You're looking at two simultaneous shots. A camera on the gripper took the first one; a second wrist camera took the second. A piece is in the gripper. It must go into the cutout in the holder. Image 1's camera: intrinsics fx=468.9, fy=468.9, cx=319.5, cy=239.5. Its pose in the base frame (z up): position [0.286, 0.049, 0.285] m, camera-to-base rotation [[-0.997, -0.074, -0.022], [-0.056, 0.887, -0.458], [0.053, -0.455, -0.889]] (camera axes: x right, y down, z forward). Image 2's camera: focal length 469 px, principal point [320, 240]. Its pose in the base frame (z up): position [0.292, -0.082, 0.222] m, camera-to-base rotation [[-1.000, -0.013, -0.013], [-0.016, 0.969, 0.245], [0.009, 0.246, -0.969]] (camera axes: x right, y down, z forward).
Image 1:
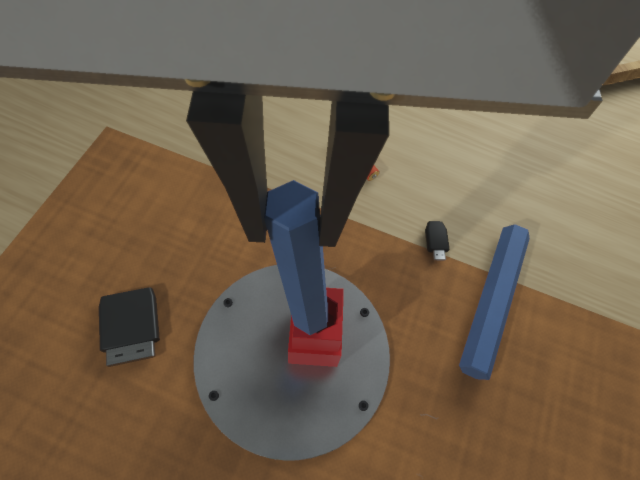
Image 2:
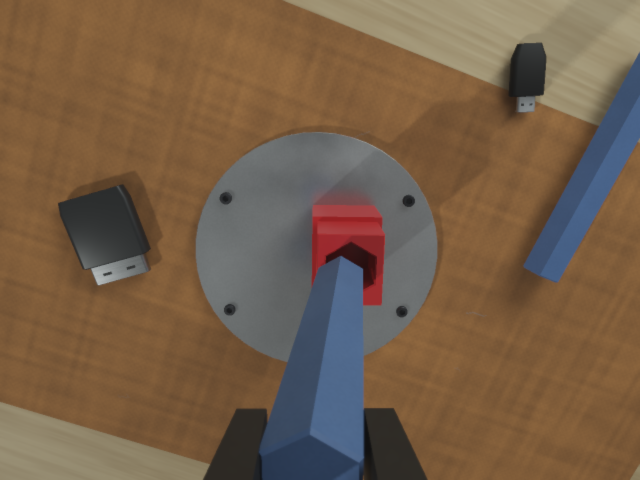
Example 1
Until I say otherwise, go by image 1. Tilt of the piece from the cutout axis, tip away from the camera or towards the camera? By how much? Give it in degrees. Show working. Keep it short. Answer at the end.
Tip at [311, 317]
50 mm back along its center line: [304, 277]
If it were straight, that would be at [315, 280]
The difference has a component of 1.9 px away from the camera
At about 2.24 px/mm, that's 1.9 / 2.24 = 0.8 mm
Its tail end leans asin(0.8 / 50) = 1° that way, so its tip points towards the camera
Answer: Towards, 1 degree
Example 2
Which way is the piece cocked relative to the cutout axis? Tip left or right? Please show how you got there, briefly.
Tip at [311, 317]
50 mm back along its center line: [304, 277]
If it were straight, that would be at [315, 280]
The difference has a component of 11.9 px left
At about 2.41 px/mm, that's 11.9 / 2.41 = 4.9 mm
Its tail end leans asin(4.9 / 50) = 6° that way, so its tip points right
Answer: Right
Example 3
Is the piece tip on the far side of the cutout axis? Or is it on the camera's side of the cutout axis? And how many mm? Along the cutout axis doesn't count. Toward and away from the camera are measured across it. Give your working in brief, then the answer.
Image 1: tip at [311, 317], cutout at [318, 312]
Image 2: tip at [340, 280], cutout at [350, 270]
Let g be the gap along the axis, d the offset away from image 1's camera, and s the offset to the right in image 1
s ≈ -3.4 mm
In image 1 it looks -3.2 mm out along the axis: 0.32 g + 0.95 d + 0.02 s = -3.2
In image 2 it looks 2.6 mm out along the axis: 0.32 g - 0.9 d + 0.3 s = 2.6
Solving: g = 1.0 mm, d = -3.6 mm
Answer: Camera's side, 3.6 mm
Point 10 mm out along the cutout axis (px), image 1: [319, 305]
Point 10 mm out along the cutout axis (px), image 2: [352, 279]
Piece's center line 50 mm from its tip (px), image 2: [332, 335]
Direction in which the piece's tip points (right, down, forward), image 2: [0.09, -0.22, 0.97]
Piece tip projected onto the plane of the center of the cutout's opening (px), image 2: [340, 279]
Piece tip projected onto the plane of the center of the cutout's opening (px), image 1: [311, 318]
